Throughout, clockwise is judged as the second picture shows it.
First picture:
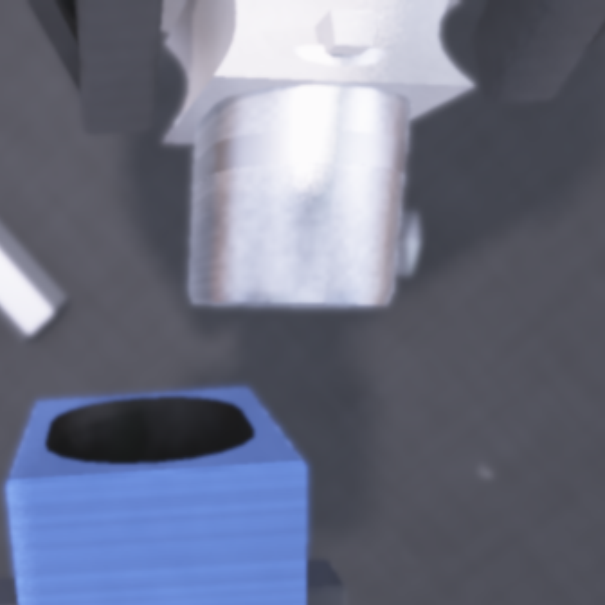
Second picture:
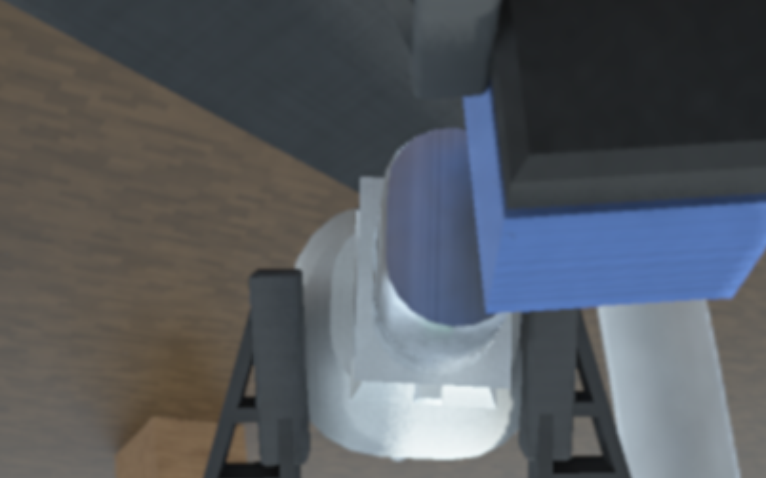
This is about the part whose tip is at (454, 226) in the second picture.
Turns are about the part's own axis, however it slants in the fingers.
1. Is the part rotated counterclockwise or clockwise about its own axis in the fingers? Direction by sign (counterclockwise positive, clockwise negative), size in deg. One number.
-3
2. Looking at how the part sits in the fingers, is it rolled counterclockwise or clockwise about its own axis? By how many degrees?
3 deg clockwise
